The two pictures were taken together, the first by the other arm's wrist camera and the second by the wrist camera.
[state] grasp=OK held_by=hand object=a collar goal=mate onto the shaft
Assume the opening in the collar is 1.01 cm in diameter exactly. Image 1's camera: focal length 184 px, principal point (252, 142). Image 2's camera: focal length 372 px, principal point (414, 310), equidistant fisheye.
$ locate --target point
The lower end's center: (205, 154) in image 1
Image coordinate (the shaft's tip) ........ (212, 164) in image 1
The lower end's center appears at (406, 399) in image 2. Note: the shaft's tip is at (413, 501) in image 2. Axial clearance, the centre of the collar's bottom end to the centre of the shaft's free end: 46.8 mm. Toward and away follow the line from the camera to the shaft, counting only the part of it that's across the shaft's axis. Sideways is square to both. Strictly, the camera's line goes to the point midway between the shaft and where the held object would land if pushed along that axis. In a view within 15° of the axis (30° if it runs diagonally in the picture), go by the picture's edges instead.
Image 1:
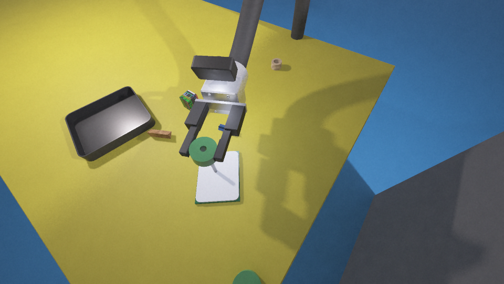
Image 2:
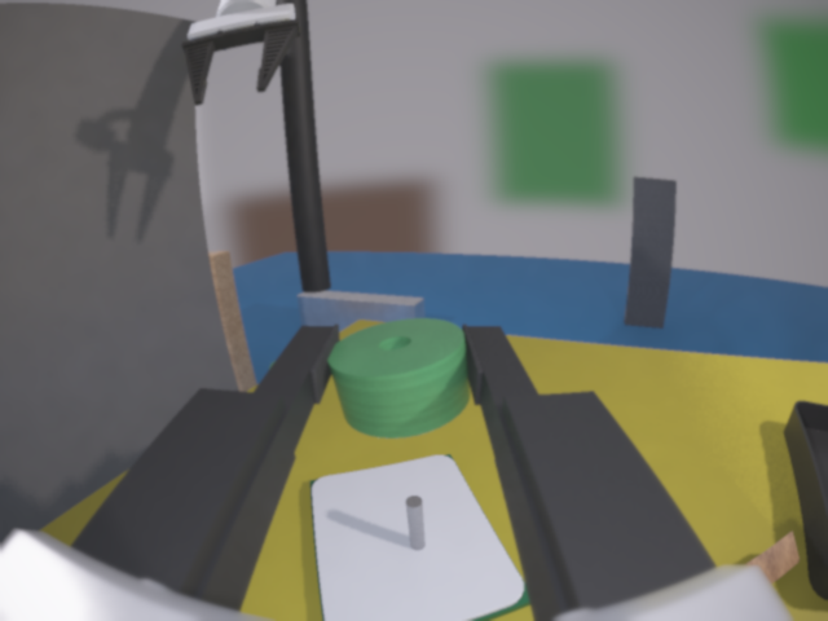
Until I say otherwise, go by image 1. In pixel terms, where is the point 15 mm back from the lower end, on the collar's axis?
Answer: (203, 150)
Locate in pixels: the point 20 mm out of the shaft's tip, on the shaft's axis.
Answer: (209, 160)
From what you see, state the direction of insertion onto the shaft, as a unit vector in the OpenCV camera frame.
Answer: [0.03, 0.51, 0.86]
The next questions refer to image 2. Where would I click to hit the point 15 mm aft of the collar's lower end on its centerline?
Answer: (398, 359)
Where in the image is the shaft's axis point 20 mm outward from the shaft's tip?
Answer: (410, 465)
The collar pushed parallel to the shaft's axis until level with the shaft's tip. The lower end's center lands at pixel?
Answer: (414, 495)
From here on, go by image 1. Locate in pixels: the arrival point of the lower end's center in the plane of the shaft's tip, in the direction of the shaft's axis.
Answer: (211, 166)
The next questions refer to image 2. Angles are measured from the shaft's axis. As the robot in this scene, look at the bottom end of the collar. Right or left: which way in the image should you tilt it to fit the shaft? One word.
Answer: left
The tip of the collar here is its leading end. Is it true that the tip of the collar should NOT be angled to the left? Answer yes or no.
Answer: no
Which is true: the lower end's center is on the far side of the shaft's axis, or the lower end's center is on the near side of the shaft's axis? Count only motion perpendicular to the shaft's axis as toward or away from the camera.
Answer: far side
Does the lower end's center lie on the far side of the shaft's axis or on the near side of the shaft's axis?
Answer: far side
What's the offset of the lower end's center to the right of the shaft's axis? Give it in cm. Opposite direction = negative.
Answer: 0.03
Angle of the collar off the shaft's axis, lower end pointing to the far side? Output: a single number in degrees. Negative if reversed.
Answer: -1
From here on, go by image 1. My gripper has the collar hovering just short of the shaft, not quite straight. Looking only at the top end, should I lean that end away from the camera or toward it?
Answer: Away from the camera.
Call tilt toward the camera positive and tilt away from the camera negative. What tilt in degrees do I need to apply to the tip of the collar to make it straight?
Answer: +5°
